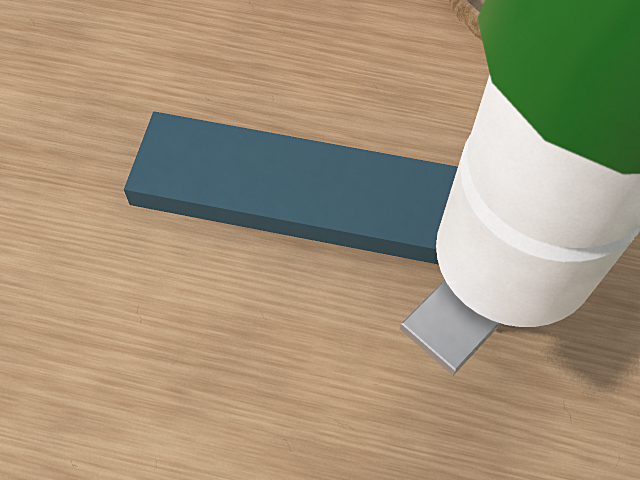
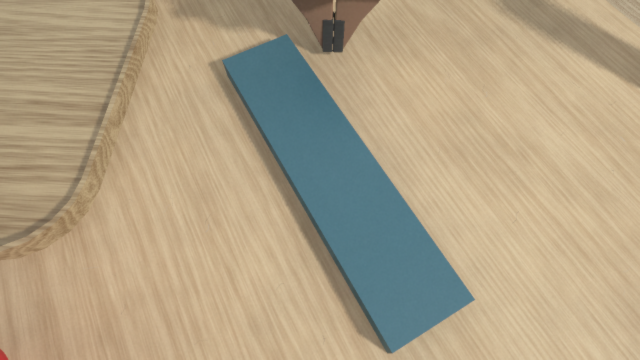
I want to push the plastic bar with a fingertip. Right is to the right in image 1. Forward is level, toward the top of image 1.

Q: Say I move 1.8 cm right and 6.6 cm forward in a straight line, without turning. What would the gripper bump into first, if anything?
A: The plastic bar
